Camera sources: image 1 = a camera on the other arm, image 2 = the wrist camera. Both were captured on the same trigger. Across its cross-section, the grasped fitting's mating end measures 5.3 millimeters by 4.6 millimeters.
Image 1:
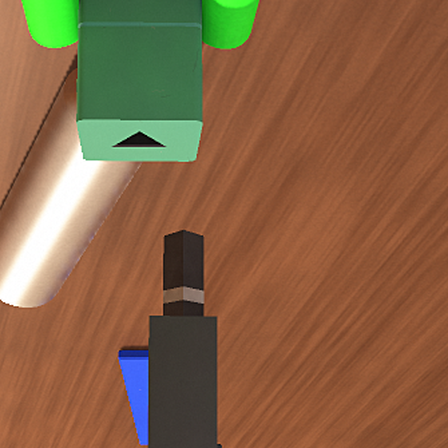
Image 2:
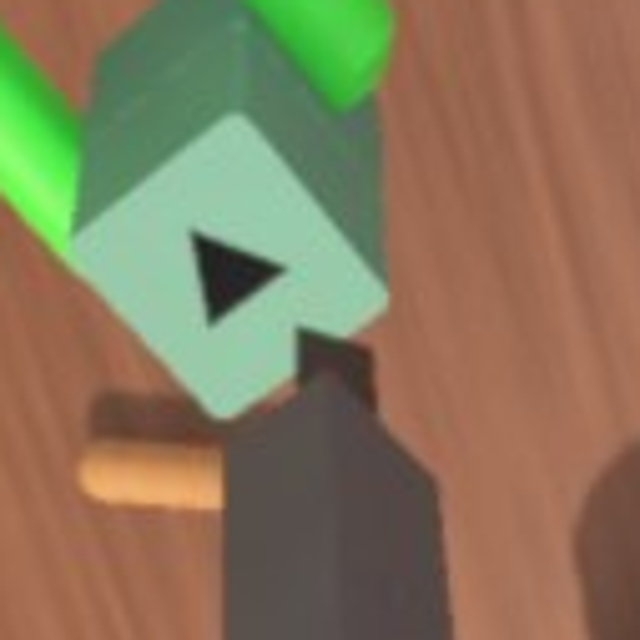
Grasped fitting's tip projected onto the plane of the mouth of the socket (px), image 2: [325, 260]

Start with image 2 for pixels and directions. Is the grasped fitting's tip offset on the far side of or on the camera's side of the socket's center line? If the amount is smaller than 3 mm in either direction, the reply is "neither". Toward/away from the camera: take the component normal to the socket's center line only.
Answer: neither

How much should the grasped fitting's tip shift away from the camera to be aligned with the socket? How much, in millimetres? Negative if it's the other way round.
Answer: 1
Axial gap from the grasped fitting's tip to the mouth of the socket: 11 mm

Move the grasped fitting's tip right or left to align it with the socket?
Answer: Left

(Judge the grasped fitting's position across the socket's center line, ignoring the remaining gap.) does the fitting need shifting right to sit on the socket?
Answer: no
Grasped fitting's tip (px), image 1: [183, 233]
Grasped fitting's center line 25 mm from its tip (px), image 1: [182, 428]
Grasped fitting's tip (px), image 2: [325, 354]
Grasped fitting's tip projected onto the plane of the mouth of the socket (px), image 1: [183, 149]
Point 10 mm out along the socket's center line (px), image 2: [225, 358]
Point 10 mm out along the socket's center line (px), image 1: [139, 216]
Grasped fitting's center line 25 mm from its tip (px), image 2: [339, 618]
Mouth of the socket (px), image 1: [139, 142]
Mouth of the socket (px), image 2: [229, 275]

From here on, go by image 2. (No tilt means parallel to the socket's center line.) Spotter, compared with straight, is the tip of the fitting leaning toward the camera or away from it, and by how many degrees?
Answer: Toward the camera, 3°

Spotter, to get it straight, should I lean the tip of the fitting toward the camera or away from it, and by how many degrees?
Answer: Away from the camera, 3°

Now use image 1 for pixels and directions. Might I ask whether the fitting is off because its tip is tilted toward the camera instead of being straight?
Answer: Yes

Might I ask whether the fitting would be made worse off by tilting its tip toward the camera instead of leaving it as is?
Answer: Yes

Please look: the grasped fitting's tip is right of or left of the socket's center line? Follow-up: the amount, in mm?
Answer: Right, 6 mm

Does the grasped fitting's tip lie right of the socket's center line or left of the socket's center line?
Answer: Right
